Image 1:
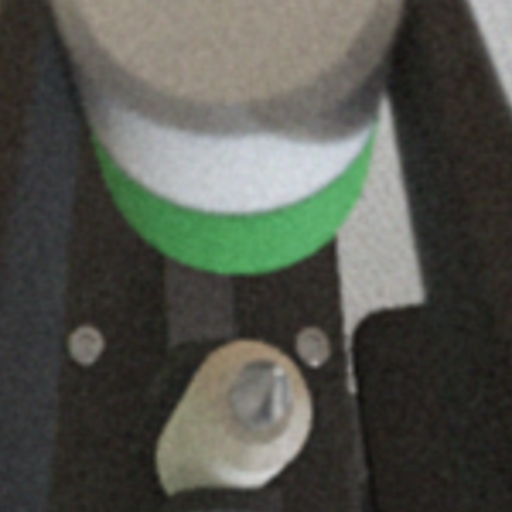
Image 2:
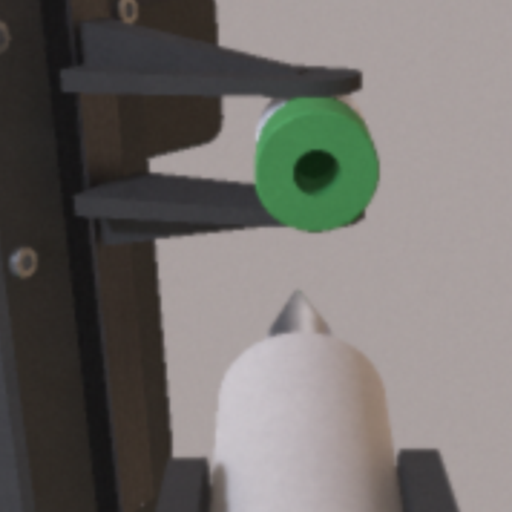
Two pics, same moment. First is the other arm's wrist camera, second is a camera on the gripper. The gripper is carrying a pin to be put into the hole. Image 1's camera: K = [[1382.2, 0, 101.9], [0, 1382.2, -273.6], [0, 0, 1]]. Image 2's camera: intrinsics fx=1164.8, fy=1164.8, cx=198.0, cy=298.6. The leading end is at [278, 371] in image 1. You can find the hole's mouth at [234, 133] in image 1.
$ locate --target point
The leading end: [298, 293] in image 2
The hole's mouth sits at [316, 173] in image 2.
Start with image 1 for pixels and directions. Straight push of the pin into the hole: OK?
Not yet. Tilt the pin's back end 9° right, pivoting on its leading end. Shift the pin 3.0 mm left and 3.1 mm away from the camera. Then guide it straight in.
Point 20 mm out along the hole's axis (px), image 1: [239, 228]
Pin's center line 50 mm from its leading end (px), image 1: [208, 457]
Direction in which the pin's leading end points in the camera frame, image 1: [0.06, -0.58, -0.81]
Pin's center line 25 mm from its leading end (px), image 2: [304, 479]
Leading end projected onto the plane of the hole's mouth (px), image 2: [290, 152]
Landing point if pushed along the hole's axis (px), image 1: [286, 188]
